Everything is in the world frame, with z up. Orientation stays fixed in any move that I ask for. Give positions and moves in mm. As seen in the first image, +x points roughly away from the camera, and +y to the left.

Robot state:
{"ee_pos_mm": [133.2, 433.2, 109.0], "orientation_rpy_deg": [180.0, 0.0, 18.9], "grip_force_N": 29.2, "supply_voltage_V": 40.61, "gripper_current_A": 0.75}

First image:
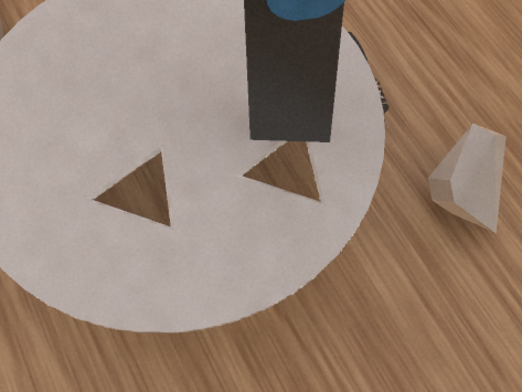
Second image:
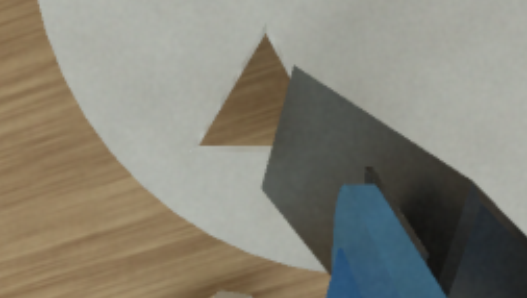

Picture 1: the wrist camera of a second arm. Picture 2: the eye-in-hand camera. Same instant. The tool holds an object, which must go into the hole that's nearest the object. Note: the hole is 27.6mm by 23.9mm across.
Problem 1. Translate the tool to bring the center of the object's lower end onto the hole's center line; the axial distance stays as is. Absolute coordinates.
[124.8, 432.2, 109.0]

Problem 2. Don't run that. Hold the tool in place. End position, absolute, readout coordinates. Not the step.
[133.2, 433.2, 109.0]

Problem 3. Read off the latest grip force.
29.2 N
